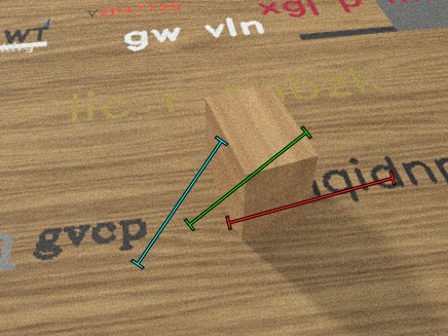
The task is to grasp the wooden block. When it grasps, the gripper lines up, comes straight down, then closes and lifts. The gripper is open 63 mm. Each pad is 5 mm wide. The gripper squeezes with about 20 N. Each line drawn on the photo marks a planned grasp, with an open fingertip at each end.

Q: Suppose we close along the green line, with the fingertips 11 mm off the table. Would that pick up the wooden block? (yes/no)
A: yes
